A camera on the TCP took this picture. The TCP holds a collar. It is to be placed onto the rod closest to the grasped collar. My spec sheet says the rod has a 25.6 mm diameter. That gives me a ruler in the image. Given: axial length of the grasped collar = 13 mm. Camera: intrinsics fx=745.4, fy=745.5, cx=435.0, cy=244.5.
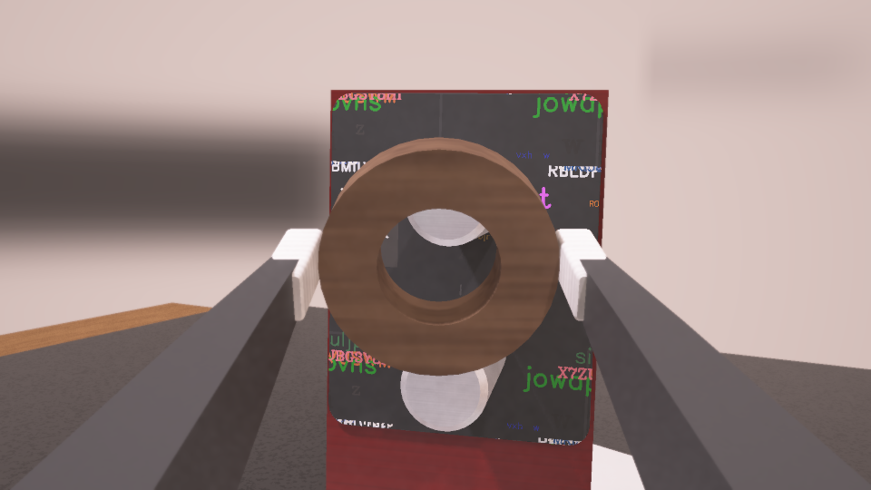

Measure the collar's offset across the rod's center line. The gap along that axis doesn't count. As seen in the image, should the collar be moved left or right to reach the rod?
Left
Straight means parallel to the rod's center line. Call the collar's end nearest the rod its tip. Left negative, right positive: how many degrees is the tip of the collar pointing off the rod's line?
-11°
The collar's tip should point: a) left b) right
b
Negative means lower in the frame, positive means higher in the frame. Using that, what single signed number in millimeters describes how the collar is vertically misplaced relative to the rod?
-9.7 mm
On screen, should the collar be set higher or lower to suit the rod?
higher
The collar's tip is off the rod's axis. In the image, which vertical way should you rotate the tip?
Down
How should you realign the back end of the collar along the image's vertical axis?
Tilt it up
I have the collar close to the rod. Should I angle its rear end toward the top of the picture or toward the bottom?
Top
